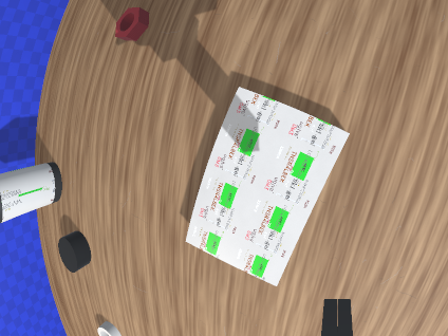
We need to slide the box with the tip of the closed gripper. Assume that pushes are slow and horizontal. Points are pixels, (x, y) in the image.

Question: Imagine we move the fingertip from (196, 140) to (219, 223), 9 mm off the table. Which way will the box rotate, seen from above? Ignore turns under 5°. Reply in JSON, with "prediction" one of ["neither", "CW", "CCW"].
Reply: {"prediction": "CCW"}

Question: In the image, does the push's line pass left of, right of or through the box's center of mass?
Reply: Left of it

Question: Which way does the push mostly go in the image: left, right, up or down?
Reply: down
